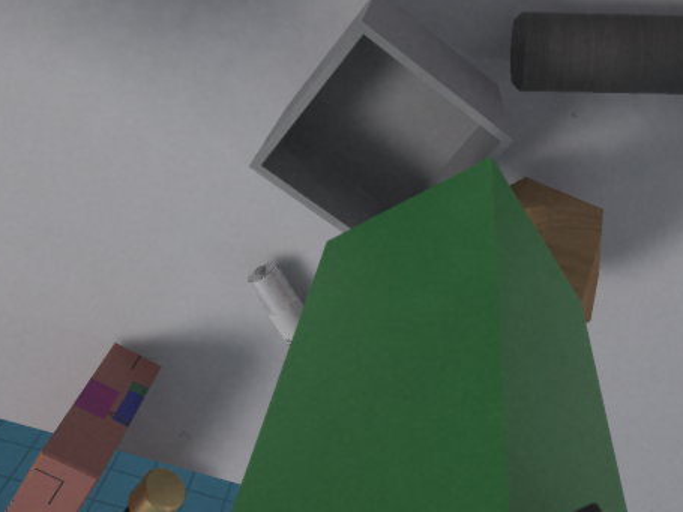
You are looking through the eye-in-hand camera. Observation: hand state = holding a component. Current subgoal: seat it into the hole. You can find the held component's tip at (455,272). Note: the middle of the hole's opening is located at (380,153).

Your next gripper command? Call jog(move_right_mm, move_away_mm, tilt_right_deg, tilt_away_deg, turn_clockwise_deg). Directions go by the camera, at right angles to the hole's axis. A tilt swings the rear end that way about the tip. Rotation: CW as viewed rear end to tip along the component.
jog(-17.7, -14.0, 2, -3, -20)
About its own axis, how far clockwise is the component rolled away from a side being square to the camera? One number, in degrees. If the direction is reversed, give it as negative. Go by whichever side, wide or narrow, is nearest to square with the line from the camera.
-32
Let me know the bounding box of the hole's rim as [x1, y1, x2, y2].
[260, 33, 501, 260]
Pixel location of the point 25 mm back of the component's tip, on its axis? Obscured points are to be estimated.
(451,352)
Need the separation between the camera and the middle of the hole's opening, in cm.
17.3 cm
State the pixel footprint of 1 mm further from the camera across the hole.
4.1
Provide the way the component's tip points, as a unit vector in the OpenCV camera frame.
[0.05, -0.40, 0.91]
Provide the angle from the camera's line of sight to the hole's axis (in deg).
21
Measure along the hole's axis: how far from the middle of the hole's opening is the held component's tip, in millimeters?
27.7 mm
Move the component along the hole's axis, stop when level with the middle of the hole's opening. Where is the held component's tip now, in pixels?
(452,213)
